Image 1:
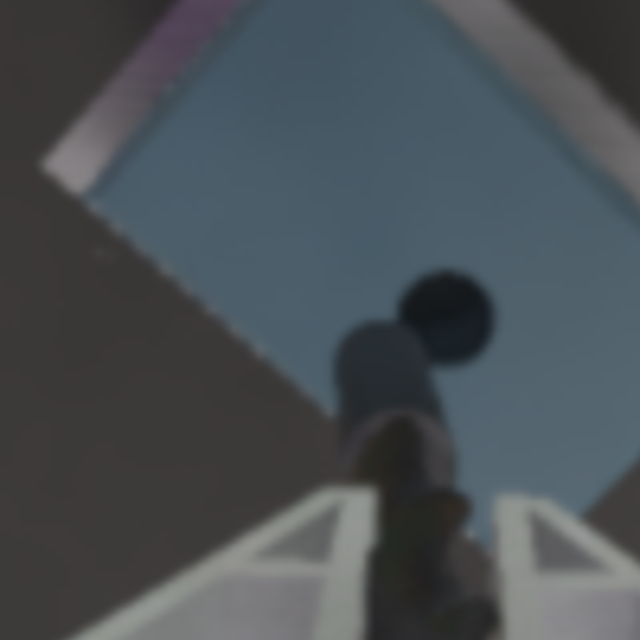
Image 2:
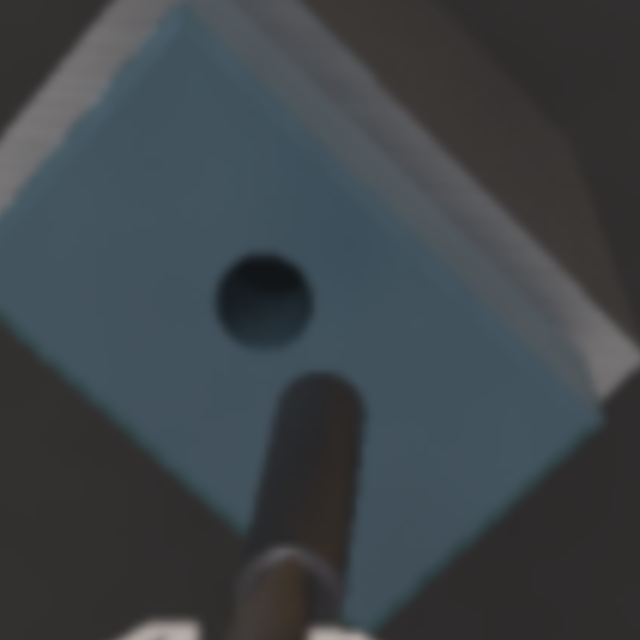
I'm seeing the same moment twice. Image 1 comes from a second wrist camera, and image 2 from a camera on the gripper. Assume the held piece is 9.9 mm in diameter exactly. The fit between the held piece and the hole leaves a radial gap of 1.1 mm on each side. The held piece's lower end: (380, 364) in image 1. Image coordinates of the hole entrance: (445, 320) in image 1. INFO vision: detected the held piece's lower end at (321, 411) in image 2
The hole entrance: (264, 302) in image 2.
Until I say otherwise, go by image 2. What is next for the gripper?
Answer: Swing the held piece's rear end 3° nearer to the camera, pivoting on its leading end. Shift the held piece 8 mm to the left and 1 mm nearer to the camera. Then slide it straight in.
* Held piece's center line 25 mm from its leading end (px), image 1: (391, 421)
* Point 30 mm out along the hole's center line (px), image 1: (458, 388)
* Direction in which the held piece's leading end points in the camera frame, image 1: [-0.07, -0.34, 0.94]
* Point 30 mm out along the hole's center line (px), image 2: (245, 387)
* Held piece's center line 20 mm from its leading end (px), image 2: (307, 492)
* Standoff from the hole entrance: 30 mm
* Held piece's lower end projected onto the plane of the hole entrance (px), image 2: (331, 325)
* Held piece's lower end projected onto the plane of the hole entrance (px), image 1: (377, 299)
